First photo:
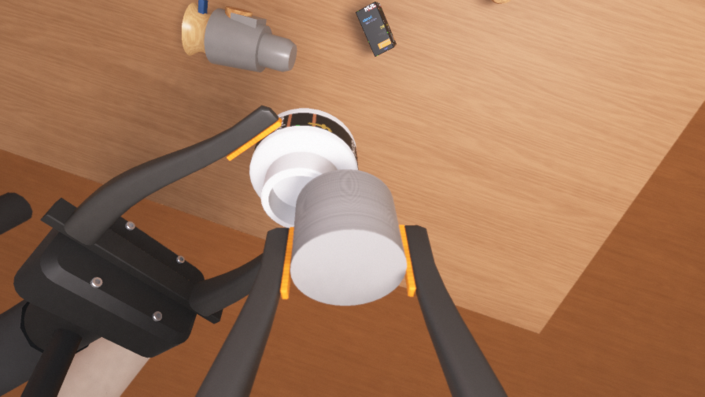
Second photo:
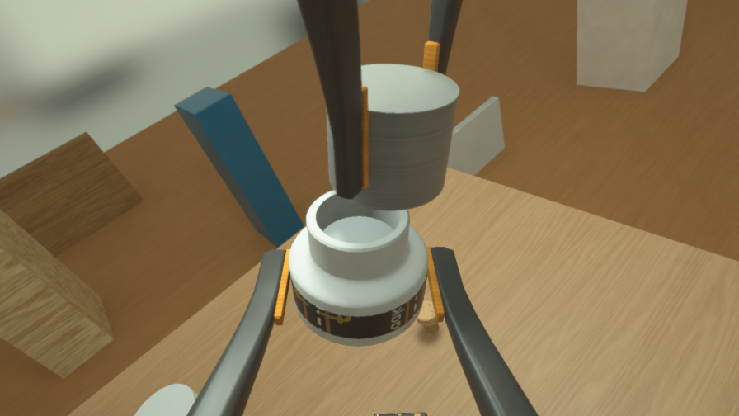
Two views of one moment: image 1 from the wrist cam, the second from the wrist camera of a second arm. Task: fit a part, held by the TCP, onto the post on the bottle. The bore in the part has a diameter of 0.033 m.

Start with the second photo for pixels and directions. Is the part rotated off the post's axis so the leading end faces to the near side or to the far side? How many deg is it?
near side, 0.9 deg
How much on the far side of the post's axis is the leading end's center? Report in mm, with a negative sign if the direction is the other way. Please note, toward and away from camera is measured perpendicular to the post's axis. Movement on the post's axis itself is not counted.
14
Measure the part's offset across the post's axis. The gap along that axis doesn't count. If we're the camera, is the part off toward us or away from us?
away from us
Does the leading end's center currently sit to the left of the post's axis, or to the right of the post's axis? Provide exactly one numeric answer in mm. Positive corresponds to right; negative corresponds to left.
9
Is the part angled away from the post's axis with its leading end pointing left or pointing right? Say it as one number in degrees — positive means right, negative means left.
-1.2
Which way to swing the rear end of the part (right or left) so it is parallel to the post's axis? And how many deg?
left, 1.2 deg
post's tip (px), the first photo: (301, 202)
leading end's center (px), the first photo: (345, 208)
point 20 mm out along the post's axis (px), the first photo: (297, 239)
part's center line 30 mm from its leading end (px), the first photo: (348, 271)
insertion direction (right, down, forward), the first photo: [-0.02, -0.63, 0.78]
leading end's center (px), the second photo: (386, 176)
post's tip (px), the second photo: (358, 214)
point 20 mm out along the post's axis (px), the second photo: (357, 156)
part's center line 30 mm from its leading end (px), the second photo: (392, 85)
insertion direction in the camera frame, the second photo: [0.00, 0.79, 0.61]
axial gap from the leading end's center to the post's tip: 4 mm
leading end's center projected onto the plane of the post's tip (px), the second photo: (386, 187)
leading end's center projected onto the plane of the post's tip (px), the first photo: (344, 201)
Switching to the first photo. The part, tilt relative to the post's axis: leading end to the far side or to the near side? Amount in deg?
near side, 0.4 deg
